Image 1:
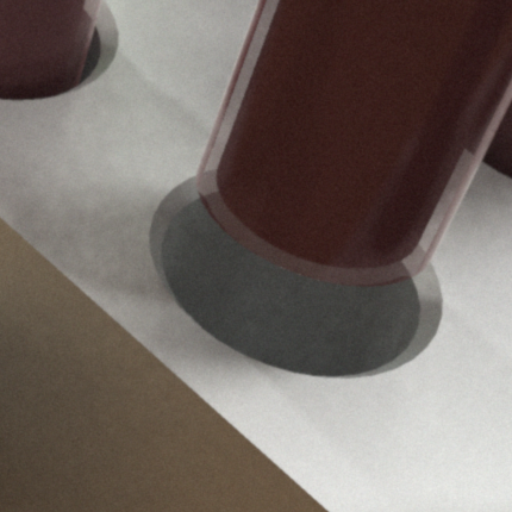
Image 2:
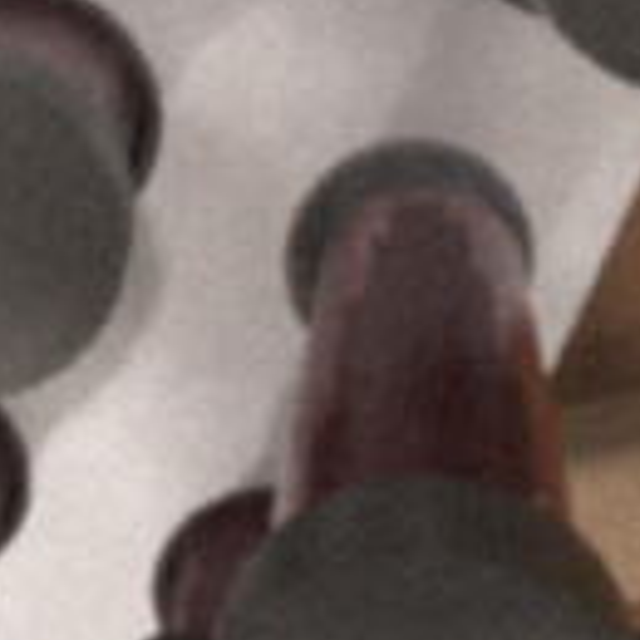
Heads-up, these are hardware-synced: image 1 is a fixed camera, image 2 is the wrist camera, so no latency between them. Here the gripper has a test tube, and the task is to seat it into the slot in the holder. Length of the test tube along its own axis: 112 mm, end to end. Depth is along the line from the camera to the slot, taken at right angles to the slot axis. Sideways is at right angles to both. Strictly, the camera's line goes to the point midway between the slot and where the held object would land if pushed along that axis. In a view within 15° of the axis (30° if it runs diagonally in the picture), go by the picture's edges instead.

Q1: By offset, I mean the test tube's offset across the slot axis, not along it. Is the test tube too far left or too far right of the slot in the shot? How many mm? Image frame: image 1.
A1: Left, 0.7 mm

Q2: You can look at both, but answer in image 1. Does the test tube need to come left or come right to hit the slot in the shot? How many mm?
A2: Right, 0.7 mm

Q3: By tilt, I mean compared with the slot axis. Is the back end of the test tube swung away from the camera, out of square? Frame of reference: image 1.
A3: Yes

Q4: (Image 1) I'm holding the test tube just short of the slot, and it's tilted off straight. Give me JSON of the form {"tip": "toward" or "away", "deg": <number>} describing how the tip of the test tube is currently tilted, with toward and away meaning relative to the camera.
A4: {"tip": "toward", "deg": 6}

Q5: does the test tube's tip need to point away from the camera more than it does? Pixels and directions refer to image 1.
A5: yes

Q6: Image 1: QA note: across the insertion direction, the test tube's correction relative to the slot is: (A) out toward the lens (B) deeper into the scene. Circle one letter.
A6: B

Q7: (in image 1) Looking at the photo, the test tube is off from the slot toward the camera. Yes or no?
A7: Yes

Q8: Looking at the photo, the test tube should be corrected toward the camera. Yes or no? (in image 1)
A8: No
